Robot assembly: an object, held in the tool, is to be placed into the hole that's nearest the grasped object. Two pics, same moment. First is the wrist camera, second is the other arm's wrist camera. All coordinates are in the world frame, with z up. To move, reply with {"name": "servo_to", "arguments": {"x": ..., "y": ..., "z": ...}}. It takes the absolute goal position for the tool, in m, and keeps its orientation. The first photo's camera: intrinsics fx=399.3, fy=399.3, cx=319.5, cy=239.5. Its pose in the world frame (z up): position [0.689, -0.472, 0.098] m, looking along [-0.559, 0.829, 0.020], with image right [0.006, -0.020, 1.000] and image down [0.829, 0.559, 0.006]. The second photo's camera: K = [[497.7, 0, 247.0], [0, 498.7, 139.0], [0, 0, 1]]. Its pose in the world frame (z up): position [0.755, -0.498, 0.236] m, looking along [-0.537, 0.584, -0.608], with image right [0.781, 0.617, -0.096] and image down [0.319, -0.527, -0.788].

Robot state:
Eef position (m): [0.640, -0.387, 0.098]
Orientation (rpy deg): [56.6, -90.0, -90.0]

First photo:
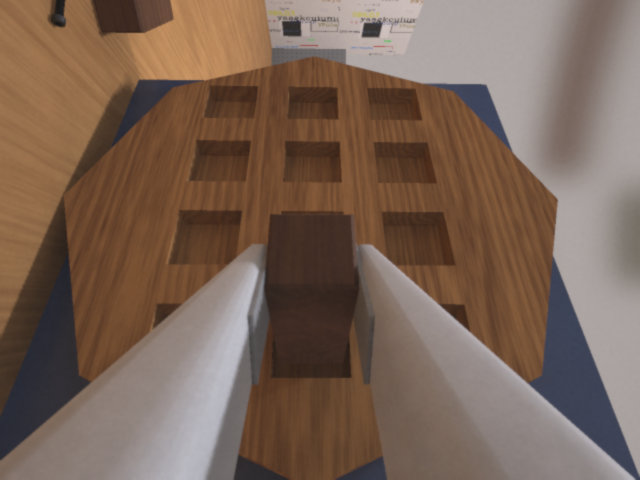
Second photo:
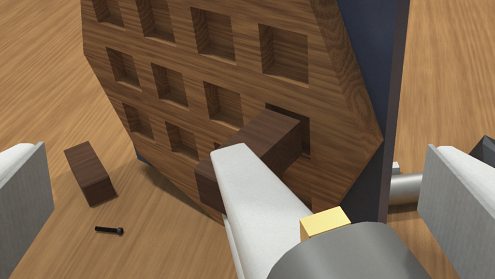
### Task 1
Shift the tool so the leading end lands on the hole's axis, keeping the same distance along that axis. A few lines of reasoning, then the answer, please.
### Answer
Now at [0.640, -0.387, 0.098]
Move by [0.001, 0.000, 0.000]
x: 0.640 + 0.001 = 0.641
y: -0.387 + 0.000 = -0.387
z: 0.098 + 0.000 = 0.098
Answer: {"name": "servo_to", "arguments": {"x": 0.641, "y": -0.387, "z": 0.098}}
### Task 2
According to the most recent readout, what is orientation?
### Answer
[56.6, -90.0, -90.0]
